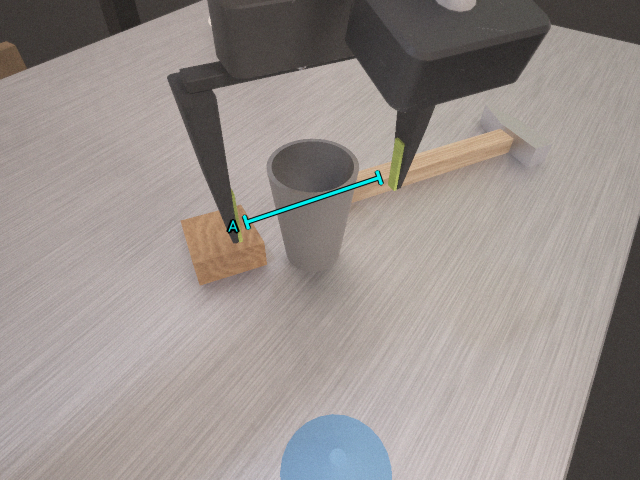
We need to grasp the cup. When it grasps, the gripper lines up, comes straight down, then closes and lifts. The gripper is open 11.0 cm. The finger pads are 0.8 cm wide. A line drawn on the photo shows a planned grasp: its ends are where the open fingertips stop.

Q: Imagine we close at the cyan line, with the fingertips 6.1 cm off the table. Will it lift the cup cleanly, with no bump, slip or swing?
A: Yes.
